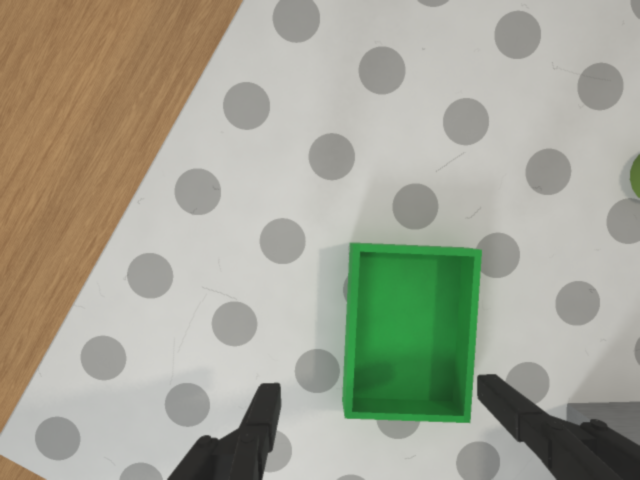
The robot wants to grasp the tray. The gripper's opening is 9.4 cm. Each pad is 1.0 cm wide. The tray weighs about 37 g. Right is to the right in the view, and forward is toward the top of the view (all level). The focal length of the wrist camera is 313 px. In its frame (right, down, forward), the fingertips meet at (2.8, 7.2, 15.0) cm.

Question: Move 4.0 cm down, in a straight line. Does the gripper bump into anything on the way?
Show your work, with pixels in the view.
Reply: Path of the gripper's tip: (379, 391) to (366, 356)
Height above the table: 4.4 cm to 0.4 cm
After 2.7 cm, a finger hits the tray at (469, 353).
Answer: Yes.

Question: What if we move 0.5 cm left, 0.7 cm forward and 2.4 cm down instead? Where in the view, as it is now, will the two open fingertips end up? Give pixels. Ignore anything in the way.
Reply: (276, 359) and (445, 353)
